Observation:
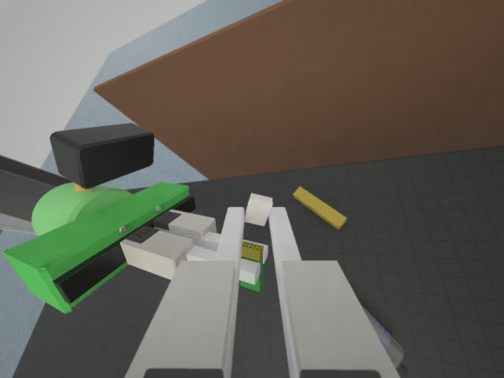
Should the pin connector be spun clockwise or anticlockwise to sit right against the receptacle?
clockwise
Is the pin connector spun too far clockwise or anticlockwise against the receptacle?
anticlockwise
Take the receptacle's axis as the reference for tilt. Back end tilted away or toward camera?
toward
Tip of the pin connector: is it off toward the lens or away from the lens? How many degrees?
Away from the lens, 6°
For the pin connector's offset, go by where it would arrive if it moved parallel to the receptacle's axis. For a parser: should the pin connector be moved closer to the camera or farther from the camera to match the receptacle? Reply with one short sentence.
It should be moved closer to the camera.
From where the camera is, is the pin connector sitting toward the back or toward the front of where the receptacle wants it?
back
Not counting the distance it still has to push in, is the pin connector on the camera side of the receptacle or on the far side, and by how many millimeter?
On the far side, 7 mm.
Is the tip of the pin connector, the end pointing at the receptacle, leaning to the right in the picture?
No
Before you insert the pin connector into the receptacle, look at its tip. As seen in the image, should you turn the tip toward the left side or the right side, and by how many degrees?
The right side, 15 degrees
